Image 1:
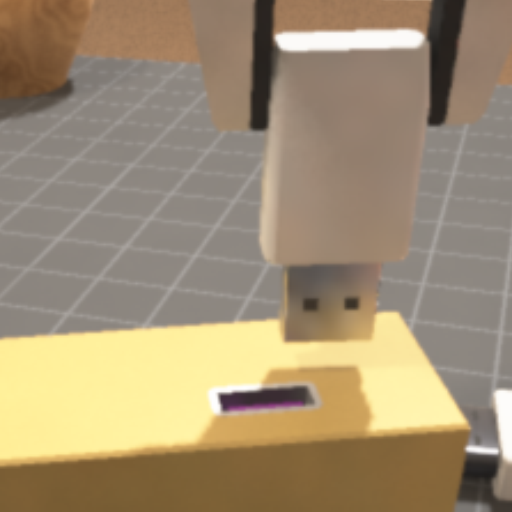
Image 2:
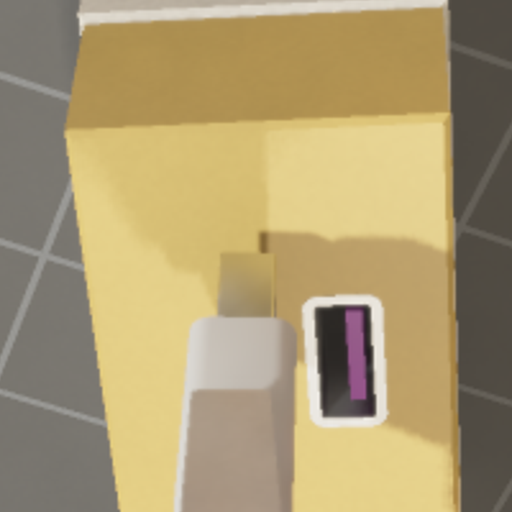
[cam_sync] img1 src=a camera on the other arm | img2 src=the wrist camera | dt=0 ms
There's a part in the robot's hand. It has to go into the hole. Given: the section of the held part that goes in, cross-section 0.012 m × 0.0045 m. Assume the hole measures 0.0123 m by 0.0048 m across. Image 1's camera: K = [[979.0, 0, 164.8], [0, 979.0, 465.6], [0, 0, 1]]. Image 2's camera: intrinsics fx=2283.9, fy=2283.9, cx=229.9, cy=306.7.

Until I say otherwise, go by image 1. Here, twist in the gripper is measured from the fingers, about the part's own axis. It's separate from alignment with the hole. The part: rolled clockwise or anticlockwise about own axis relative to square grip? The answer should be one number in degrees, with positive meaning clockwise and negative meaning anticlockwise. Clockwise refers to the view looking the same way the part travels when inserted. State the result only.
0
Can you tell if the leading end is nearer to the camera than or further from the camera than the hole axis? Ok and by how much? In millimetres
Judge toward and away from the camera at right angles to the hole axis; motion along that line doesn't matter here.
further, 9.5 mm
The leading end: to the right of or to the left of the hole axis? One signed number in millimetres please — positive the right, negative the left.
+7.2
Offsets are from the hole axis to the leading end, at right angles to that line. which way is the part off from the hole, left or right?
right
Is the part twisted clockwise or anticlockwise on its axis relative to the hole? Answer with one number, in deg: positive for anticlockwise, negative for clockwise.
-5
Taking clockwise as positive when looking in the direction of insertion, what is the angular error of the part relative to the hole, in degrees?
5°
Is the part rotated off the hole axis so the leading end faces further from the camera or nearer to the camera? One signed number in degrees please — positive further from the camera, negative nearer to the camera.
0
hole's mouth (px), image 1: [265, 398]
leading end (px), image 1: [325, 334]
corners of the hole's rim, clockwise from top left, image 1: [215, 392], [307, 385], [316, 405], [221, 412]
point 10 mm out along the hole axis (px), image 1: [268, 330]
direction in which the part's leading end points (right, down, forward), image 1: [0.02, 0.80, 0.60]
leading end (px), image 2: [248, 310]
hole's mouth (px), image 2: [345, 362]
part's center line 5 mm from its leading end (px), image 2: [246, 348]
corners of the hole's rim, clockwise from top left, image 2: [313, 305], [370, 303], [376, 417], [321, 419]
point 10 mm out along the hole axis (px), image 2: [345, 438]
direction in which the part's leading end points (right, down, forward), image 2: [0.04, -0.60, 0.80]
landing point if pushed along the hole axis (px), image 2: [250, 277]
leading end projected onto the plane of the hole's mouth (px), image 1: [322, 364]
